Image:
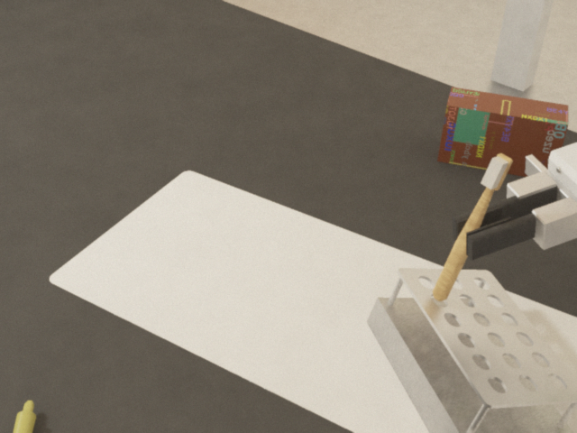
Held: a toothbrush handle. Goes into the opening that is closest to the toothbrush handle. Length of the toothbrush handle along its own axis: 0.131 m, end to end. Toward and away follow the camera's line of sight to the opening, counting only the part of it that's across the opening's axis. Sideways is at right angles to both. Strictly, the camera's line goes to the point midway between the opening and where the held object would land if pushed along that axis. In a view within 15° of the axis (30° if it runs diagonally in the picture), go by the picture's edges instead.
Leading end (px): [437, 298]
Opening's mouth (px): [439, 300]
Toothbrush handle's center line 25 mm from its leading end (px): [449, 273]
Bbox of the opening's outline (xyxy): [430, 293, 447, 307]
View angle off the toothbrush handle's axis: 59 deg

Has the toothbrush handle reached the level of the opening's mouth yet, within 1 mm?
Yes
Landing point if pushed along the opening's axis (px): [437, 298]
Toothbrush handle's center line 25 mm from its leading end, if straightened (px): [450, 274]

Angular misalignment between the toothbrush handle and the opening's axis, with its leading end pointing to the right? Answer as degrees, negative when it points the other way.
+1

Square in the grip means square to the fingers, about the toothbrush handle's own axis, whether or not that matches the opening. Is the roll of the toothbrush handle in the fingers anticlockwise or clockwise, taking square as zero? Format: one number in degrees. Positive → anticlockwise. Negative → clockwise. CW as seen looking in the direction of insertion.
+27

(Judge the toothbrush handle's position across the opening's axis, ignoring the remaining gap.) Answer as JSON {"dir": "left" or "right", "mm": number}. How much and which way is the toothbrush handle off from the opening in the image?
{"dir": "left", "mm": 1.6}

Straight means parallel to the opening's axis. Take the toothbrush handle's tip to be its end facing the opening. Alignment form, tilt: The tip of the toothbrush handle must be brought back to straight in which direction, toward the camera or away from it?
The tip must be brought back 2° away from the camera.

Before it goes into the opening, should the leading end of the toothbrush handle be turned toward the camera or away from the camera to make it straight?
away

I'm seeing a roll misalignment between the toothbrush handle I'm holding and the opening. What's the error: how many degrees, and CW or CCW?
27° CCW

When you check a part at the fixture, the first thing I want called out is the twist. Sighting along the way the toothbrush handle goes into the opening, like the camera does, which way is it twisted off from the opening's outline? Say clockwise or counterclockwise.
counterclockwise
